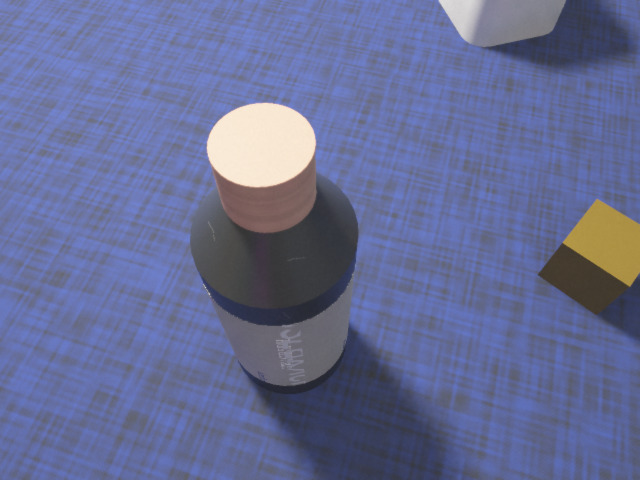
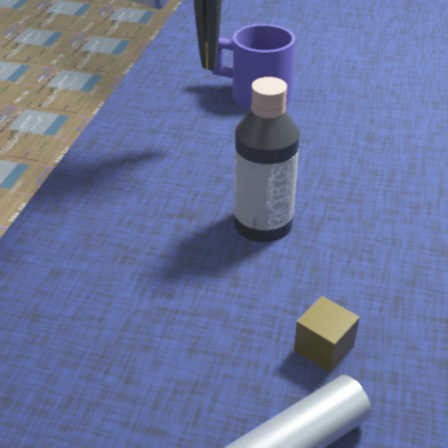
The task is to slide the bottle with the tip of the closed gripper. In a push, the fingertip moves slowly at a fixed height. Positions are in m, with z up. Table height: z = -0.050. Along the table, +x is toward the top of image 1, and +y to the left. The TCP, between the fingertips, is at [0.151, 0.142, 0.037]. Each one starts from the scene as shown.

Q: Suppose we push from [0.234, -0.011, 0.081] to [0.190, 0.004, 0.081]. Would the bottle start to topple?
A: Yes.

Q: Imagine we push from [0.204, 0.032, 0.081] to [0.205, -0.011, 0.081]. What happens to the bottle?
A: It starts to tip over.

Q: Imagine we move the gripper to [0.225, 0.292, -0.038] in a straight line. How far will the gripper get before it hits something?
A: About 0.084 m

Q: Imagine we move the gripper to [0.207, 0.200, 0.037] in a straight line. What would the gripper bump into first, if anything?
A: Nothing

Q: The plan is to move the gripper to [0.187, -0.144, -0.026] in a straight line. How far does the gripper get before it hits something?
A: About 0.124 m

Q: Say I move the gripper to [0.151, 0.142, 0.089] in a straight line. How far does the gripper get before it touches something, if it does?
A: All the way
